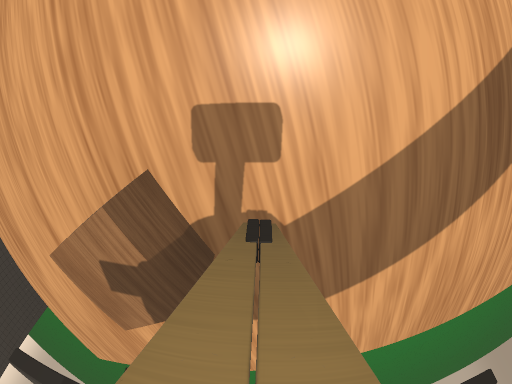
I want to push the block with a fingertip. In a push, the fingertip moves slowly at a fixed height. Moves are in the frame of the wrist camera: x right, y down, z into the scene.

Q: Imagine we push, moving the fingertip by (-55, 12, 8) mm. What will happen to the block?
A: It slides along with almost no turn.

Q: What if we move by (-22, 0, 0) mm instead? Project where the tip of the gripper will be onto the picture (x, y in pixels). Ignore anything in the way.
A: (215, 228)

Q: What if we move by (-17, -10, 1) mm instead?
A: (225, 209)

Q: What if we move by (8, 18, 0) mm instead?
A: (275, 264)

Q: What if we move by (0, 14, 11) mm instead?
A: (259, 251)
